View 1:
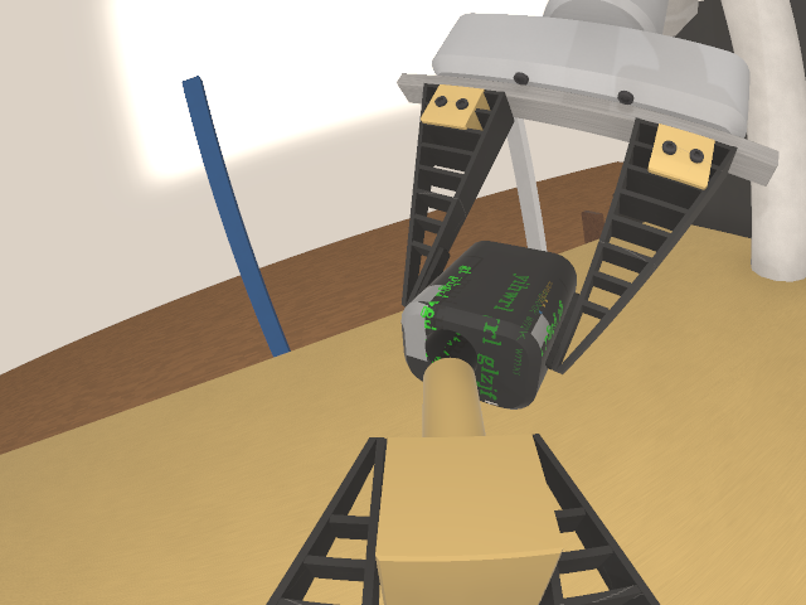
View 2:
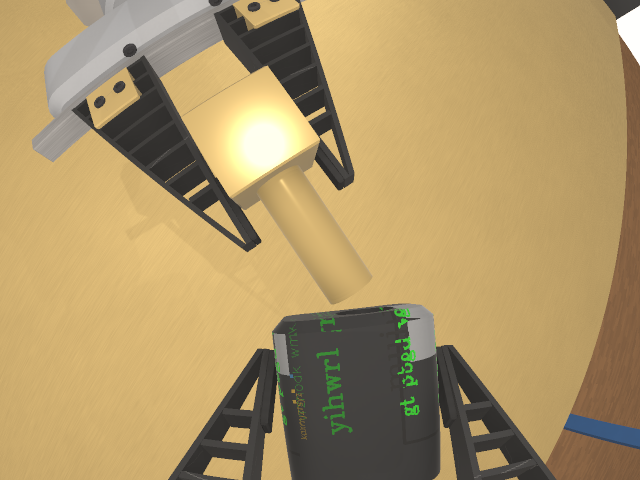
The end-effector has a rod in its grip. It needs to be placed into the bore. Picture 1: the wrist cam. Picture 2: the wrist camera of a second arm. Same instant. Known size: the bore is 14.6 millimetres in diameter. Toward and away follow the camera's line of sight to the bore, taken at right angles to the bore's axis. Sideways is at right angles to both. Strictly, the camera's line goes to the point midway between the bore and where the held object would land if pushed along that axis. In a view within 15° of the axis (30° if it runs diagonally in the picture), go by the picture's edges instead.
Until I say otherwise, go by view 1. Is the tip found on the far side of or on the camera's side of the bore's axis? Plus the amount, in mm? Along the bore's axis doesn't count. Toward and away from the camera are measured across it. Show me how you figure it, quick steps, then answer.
View 1: tip at x=449, y=379, bore at x=450, y=354
View 2: tip at x=351, y=289, bore at x=364, y=310
Let g be the gap along the axis, d the offset away from view 1's camera, and s the offset to the right in view 1
s ≈ 3.5 mm
In view 1 it looks 5.1 mm out along the axis: 0.71 g + 0.7 d - 0.02 s = 5.1
In view 2 it looks 5.7 mm out along the axis: 1.0 g + 0.07 d + 0.02 s = 5.7
Solving: g = 5.5 mm, d = 1.8 mm
Answer: Far side, 1.8 mm
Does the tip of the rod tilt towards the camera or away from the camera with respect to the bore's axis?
Away
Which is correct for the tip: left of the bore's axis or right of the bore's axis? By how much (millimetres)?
Right, 3.5 mm
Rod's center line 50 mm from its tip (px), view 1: x=463, y=561
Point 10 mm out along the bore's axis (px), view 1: x=431, y=378
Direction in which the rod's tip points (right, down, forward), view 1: [0.02, -0.40, 0.91]
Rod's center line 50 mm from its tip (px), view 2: x=243, y=127
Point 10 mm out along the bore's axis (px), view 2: x=360, y=270
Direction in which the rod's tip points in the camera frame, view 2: [0.56, 0.83, 0.04]
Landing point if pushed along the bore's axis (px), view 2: x=353, y=311
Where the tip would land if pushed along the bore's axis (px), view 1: x=458, y=366
